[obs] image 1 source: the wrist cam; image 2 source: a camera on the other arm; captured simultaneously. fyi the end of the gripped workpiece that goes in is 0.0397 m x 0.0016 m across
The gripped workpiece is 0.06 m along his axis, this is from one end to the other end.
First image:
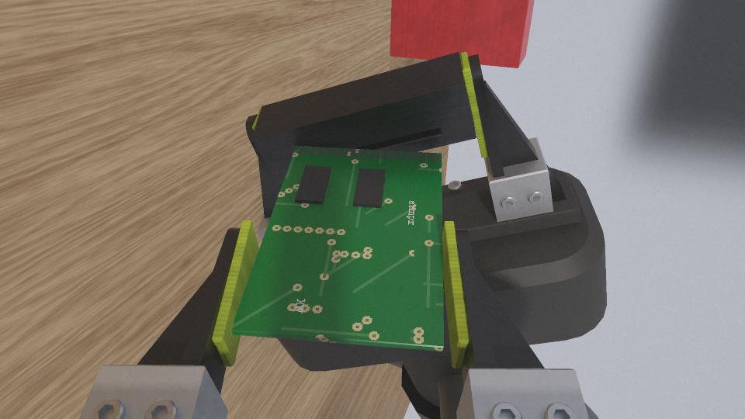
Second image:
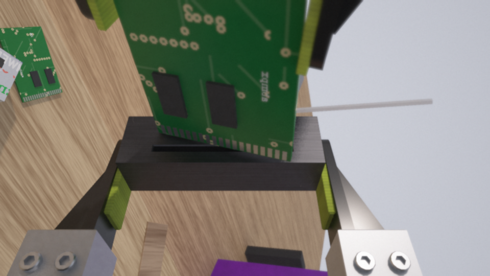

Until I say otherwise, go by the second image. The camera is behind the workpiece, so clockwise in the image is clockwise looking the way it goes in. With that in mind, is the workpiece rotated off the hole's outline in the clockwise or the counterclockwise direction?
It's rotated off in the clockwise direction.
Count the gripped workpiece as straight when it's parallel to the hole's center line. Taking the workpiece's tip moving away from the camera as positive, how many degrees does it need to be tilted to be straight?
4°
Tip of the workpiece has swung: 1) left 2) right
2
